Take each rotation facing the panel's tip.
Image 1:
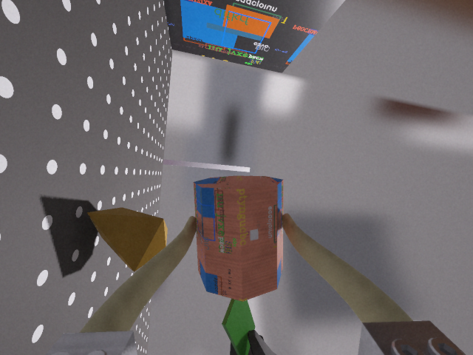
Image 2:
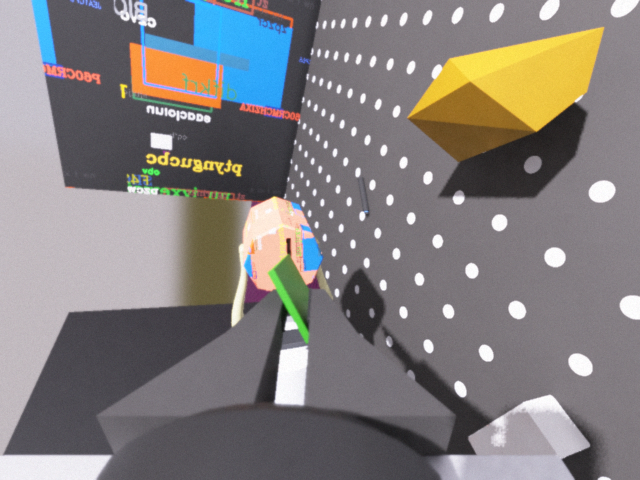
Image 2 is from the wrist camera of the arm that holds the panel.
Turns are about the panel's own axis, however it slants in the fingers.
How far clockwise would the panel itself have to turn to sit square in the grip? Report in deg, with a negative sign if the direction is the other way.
-29
